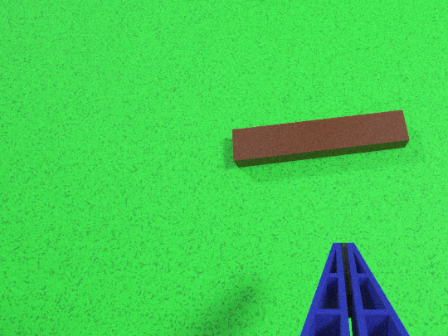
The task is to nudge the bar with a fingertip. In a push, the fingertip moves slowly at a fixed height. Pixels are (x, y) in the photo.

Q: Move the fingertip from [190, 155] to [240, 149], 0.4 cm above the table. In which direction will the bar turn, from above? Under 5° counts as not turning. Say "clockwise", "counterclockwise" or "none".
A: none

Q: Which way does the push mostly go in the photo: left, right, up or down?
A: right
